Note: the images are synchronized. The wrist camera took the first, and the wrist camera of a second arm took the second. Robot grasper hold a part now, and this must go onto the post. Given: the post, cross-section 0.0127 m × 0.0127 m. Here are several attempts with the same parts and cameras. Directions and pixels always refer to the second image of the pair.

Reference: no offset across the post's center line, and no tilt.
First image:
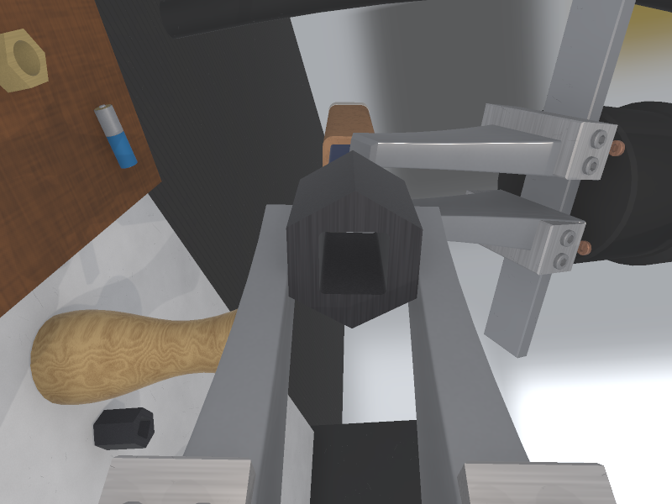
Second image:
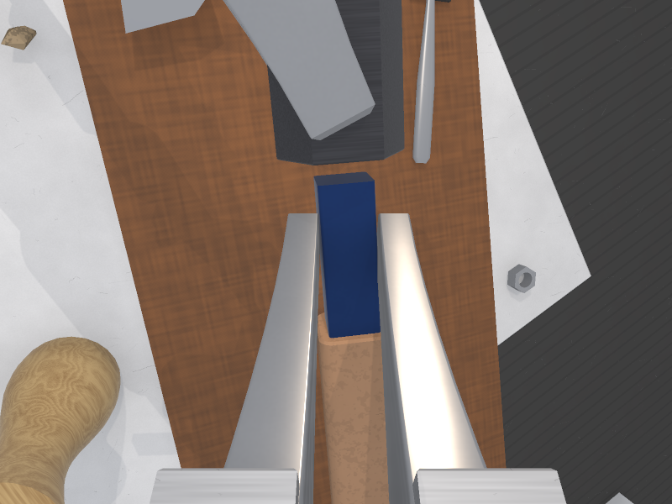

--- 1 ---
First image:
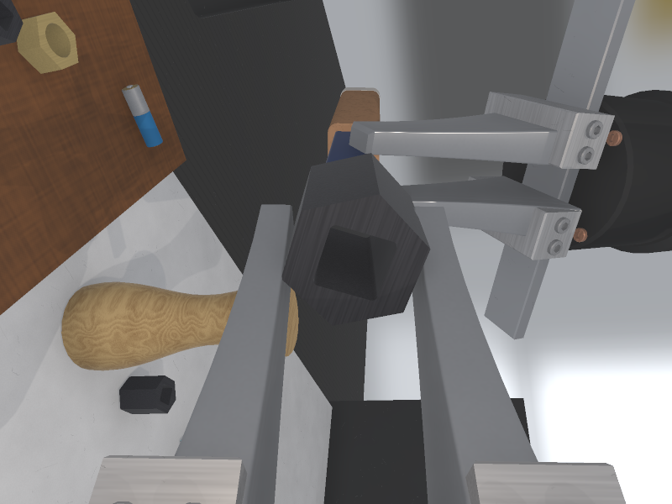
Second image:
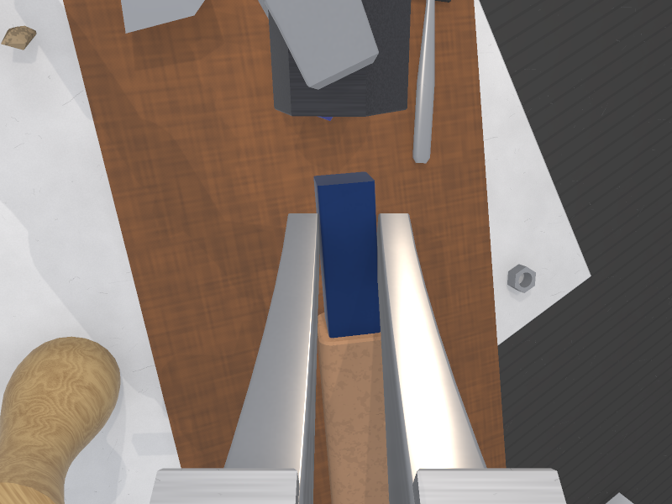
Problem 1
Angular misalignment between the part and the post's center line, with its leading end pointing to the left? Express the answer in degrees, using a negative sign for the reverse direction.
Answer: 3
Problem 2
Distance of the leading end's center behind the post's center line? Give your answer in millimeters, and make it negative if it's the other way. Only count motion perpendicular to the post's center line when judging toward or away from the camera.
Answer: -2
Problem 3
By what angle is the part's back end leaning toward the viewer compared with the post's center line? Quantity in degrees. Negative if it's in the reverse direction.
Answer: 3
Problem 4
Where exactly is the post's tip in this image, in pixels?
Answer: (342, 178)
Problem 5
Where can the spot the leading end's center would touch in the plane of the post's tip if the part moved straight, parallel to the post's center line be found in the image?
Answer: (343, 179)
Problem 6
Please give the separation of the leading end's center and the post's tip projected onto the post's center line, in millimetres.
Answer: 15 mm

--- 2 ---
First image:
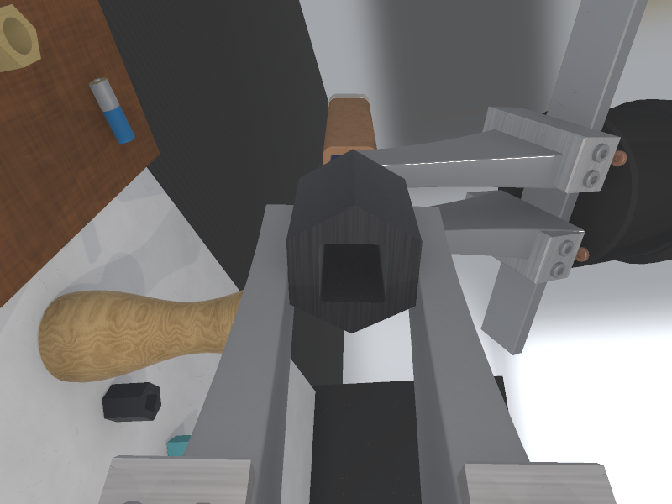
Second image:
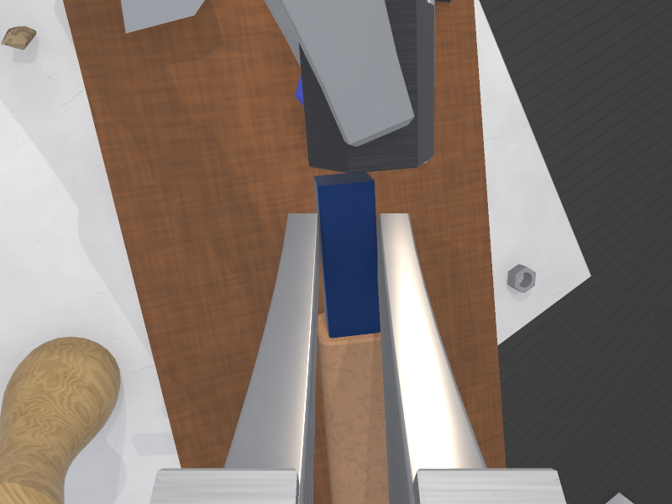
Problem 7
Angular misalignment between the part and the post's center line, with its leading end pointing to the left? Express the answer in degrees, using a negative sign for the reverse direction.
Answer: 0
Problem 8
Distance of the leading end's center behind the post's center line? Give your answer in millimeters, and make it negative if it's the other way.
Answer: 1
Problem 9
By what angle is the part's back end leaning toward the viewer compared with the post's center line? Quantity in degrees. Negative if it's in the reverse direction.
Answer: 0
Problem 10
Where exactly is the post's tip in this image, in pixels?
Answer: (342, 178)
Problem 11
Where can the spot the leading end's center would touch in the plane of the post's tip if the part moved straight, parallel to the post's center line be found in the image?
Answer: (372, 175)
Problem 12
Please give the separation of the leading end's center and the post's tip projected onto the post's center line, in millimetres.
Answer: 3 mm

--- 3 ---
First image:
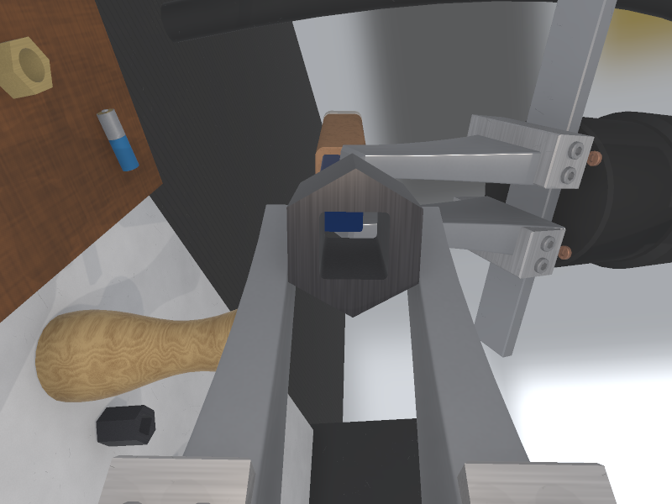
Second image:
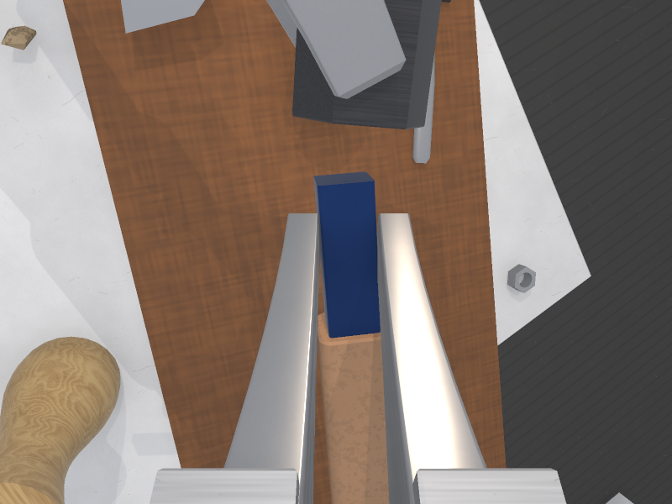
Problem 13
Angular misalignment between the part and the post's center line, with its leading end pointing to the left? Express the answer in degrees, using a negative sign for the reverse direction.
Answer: 9
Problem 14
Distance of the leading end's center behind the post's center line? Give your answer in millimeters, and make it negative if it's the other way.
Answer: -2
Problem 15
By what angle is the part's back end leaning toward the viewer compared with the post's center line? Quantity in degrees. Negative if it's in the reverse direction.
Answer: -1
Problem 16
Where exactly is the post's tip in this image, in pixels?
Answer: (342, 178)
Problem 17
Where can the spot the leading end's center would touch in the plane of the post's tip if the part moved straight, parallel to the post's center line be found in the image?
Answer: (362, 179)
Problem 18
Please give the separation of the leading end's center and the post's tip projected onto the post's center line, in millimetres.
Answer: 12 mm

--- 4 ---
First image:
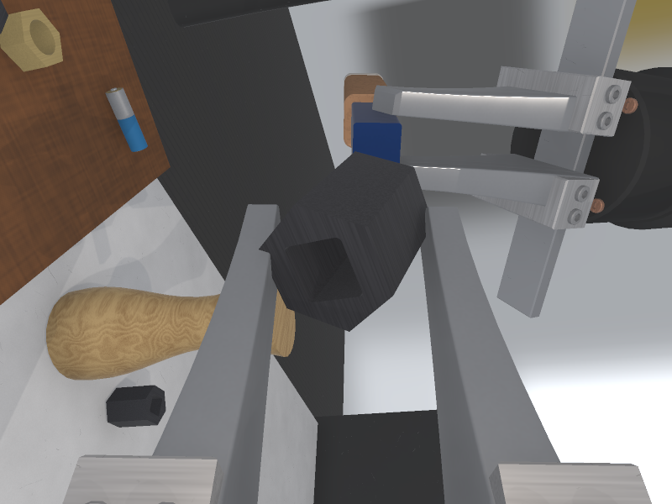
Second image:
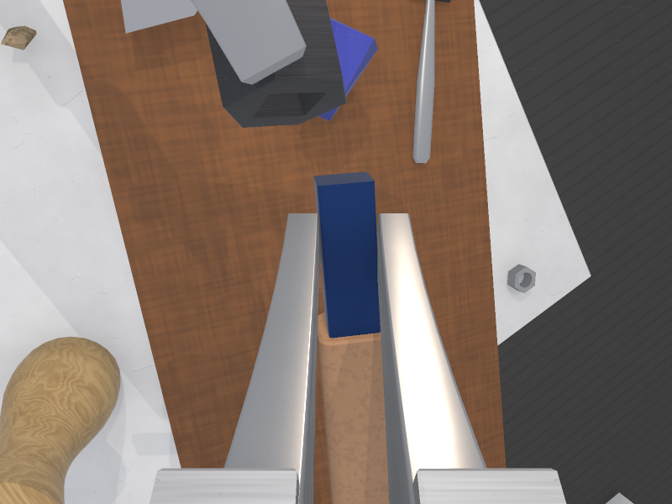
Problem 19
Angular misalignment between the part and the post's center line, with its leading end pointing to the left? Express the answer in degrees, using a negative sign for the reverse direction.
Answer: -8
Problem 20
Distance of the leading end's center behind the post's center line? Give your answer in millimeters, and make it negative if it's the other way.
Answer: 0
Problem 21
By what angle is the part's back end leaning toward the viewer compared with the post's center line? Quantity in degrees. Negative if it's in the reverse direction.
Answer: -22
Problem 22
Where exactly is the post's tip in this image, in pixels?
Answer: (342, 178)
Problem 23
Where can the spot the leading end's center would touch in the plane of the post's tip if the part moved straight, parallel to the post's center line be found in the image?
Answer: (295, 181)
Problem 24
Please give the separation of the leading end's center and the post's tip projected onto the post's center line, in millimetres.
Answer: 17 mm
